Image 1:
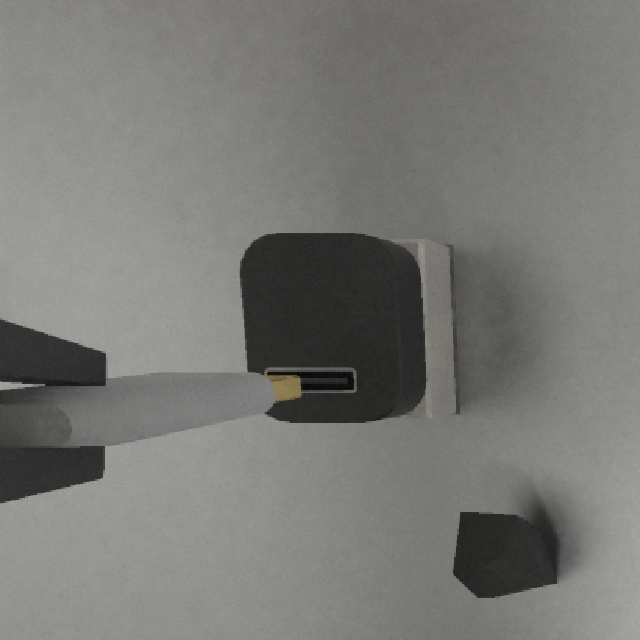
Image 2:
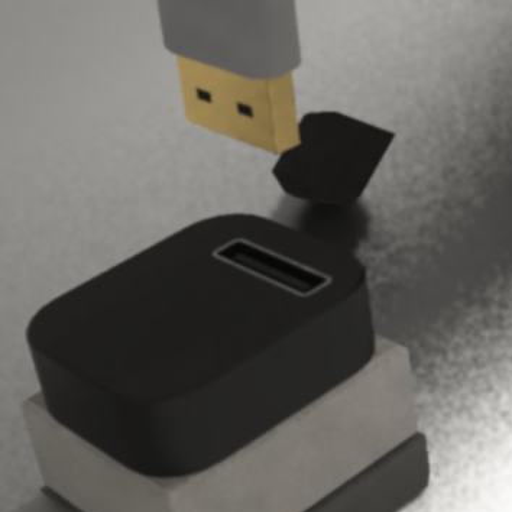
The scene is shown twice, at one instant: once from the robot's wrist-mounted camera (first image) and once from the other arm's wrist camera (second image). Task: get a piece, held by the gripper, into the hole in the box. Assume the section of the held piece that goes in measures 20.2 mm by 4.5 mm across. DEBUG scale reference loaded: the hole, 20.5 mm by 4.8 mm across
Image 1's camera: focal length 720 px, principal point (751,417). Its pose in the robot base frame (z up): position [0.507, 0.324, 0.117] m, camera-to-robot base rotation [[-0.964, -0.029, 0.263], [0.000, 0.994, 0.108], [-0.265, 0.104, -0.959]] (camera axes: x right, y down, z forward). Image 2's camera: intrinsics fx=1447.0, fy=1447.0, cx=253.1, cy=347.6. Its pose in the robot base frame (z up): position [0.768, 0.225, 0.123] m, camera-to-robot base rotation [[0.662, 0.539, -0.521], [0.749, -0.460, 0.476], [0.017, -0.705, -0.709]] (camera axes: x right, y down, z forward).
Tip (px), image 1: (253,386)
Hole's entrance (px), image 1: (310,380)
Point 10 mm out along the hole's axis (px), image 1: (283,383)
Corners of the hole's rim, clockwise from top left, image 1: (266,370), (353,370), (354,390), (268,390)
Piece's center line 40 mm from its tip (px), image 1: (71,415)
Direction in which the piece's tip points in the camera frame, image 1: [0.00, -0.15, 0.99]
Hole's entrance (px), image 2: (270,266)
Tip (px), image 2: (241,132)
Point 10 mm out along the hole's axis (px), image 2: (259,206)
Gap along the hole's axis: 21.5 mm
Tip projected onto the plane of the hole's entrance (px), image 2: (265,264)
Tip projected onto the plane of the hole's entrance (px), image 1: (315,380)
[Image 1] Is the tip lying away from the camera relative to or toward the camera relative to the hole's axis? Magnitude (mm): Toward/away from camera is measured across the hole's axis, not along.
Toward, 1.0 mm
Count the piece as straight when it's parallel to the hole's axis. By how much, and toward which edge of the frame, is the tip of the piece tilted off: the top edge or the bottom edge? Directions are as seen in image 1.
2.5° toward the top edge
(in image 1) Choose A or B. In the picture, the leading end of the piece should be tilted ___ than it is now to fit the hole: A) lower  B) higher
A
